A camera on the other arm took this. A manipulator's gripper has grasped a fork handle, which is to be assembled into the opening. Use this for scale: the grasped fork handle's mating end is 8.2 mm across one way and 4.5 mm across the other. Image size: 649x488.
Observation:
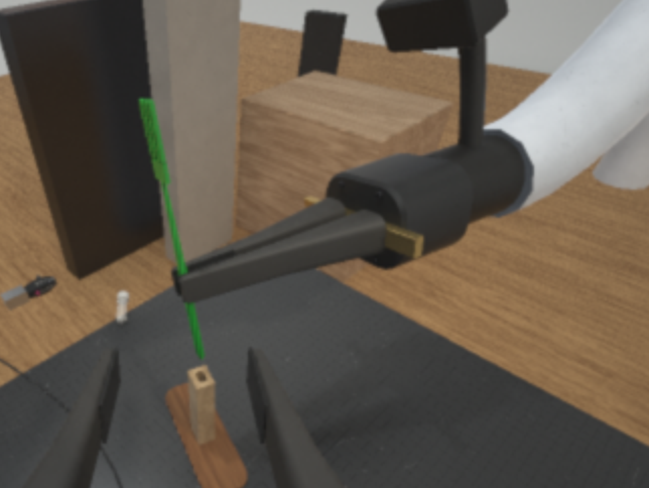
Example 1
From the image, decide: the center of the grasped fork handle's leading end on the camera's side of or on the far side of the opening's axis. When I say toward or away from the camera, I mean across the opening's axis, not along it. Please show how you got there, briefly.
Leading end at [201, 357], opening at [201, 376]
Gap along the axis ≈ 11.5 mm
Pushed straight in, it lands at [201, 368]
Its miss has a component of 8.0 px away from the camera
Scale that way ≈ 1.14 px/mm
Offset = 8.0 / 1.14 = 7.0 mm
So: far side

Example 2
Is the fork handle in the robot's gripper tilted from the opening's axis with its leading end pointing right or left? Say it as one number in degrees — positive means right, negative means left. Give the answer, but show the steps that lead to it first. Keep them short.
Leading end at [201, 357]
50 mm back along its center line: [187, 292]
If it were straight, that would be at [199, 301]
The difference has a component of 12.2 px left
At about 1.68 px/mm, that's 12.2 / 1.68 = 7.3 mm
Its top leans asin(7.3 / 50) = 8° that way, so its leading end points right
So: +8

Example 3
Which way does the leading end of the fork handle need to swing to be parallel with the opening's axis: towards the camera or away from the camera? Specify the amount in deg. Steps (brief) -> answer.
If it were straight, the fork handle would be seen about 41° from end-on
It's seen about 53° from end-on
Its top leans 53 - 41 = 12° away from the camera, so its leading end points towards the camera
So: 12° away
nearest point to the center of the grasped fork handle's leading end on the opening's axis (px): [200, 365]
